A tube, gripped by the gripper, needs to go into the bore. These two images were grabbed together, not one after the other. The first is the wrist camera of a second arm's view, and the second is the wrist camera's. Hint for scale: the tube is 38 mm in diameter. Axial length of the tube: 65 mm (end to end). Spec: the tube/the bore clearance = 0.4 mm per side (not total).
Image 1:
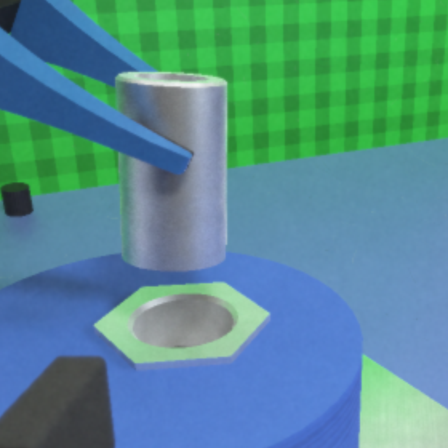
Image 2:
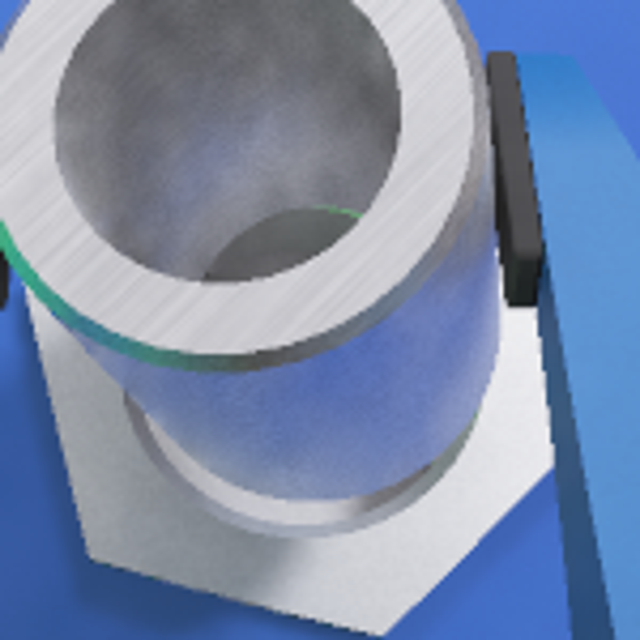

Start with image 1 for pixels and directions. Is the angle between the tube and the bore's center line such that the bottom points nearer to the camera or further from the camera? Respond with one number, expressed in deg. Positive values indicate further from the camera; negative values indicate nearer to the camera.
-8
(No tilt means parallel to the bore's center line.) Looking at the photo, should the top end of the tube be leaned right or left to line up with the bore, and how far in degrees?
Left, 4°
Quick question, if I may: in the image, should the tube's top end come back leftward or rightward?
It should come back 4° leftward.
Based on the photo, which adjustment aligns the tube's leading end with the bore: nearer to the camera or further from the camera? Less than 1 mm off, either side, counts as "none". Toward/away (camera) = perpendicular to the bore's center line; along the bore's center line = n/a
none
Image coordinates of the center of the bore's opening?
(183, 319)
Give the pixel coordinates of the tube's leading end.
(174, 255)
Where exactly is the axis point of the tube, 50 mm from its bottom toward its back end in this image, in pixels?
(172, 120)
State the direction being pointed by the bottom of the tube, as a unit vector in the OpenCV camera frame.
[-0.07, 0.94, 0.35]
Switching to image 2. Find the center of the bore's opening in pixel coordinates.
(303, 360)
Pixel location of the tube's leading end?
(315, 322)
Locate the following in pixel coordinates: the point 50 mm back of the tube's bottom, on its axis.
(252, 177)
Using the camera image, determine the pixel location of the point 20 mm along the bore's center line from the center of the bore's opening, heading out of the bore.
(313, 325)
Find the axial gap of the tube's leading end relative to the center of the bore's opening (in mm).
27 mm
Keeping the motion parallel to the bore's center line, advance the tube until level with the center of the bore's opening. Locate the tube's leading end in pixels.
(301, 371)
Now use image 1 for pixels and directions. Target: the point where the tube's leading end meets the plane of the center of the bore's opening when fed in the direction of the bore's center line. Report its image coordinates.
(180, 318)
